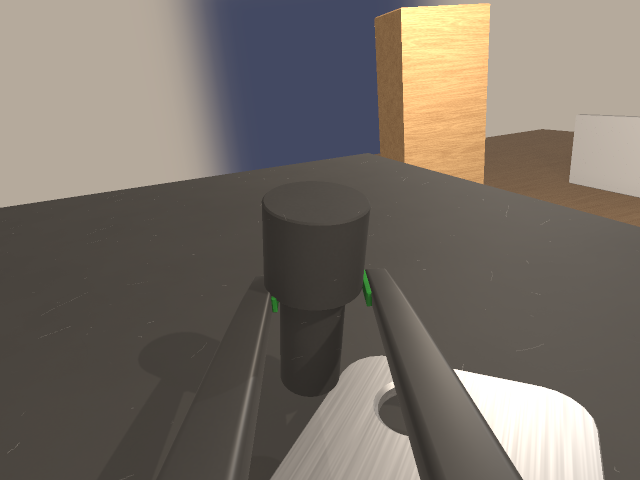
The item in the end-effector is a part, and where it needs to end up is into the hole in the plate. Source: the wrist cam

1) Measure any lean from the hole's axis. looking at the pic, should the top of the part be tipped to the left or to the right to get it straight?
left

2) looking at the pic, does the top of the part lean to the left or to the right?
right

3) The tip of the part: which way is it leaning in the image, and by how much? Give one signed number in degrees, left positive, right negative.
7.6°

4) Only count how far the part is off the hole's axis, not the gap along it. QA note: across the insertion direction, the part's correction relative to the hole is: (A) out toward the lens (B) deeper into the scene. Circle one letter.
A

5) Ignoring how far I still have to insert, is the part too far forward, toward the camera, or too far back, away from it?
It's too far back.

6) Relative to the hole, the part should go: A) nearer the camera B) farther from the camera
A

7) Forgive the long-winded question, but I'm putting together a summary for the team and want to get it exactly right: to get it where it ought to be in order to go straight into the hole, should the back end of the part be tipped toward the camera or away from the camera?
Away

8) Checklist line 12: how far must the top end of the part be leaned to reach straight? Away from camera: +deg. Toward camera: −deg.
8.2°

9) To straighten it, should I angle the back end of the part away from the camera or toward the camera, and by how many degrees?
Away from the camera, 8.2 degrees

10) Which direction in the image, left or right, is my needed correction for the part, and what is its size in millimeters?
Right, 33 mm

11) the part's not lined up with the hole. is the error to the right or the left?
to the left

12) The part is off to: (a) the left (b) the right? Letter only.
a
